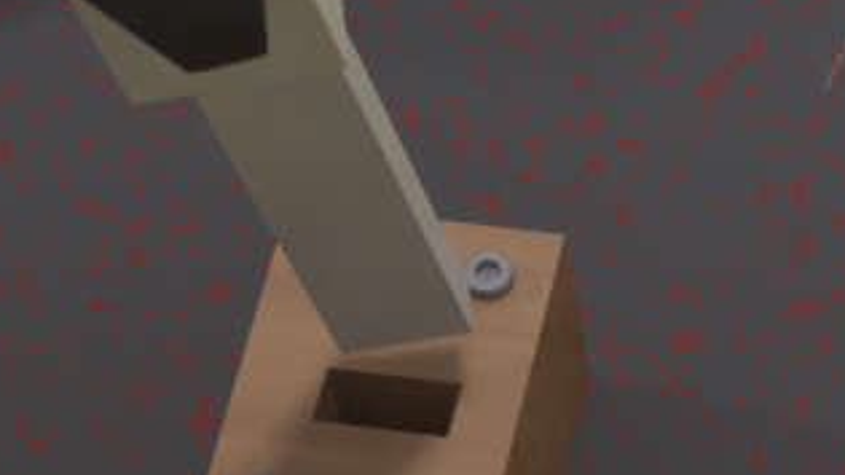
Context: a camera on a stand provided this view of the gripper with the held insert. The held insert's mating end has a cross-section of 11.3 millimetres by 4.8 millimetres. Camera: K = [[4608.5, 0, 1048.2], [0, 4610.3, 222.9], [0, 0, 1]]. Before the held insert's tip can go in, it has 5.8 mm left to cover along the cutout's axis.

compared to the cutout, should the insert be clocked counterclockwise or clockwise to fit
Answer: clockwise
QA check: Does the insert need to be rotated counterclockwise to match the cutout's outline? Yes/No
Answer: No
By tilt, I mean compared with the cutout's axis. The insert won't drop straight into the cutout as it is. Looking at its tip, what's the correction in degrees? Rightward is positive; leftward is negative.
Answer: -6.0°
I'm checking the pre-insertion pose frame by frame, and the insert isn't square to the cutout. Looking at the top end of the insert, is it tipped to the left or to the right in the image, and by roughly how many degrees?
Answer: To the left, about 6.0°
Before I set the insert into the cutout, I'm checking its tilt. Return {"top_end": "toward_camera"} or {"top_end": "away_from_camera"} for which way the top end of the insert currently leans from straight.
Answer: {"top_end": "toward_camera"}
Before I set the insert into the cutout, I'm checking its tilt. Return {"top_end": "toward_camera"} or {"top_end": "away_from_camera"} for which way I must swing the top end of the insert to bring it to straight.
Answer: {"top_end": "away_from_camera"}
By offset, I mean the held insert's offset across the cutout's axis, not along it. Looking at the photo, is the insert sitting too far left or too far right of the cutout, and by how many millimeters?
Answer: Too far right, 3.2 mm
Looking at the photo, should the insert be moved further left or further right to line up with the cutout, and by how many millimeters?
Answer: Further left, 3.2 mm
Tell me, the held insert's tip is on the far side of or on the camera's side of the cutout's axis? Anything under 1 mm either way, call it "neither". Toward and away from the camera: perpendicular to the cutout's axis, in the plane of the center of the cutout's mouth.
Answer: Far side
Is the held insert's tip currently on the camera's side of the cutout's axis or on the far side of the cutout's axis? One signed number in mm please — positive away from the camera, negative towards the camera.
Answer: 4.1
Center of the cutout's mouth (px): [387, 402]
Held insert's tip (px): [404, 317]
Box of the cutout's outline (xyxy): [311, 367, 462, 437]
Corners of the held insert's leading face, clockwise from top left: [336, 302], [467, 280], [473, 332], [341, 354]
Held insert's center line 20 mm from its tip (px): [354, 222]
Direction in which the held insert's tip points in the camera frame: [0.07, 0.40, 0.91]
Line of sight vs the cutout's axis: 33.1 degrees
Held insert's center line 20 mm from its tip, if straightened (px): [371, 183]
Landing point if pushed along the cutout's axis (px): [413, 354]
